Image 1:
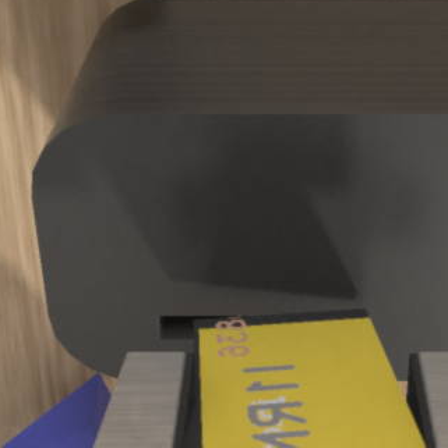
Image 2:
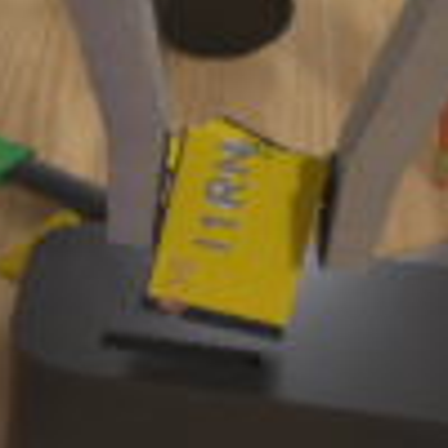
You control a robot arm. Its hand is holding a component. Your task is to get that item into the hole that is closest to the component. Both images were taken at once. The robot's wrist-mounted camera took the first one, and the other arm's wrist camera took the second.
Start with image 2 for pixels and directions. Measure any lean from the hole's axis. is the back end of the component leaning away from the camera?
yes
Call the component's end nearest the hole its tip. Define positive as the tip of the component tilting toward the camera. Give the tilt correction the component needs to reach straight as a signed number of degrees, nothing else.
-15
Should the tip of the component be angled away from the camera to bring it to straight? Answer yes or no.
yes
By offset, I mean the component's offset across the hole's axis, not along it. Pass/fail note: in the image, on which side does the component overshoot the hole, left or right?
Right
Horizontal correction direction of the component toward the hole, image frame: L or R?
L
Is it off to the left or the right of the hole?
right
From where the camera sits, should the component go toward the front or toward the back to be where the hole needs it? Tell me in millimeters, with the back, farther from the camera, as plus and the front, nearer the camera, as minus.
-4.4 mm
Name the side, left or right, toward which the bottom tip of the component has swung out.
left
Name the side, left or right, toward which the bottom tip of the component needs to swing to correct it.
right
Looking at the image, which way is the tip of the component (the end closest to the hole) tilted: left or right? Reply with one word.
left
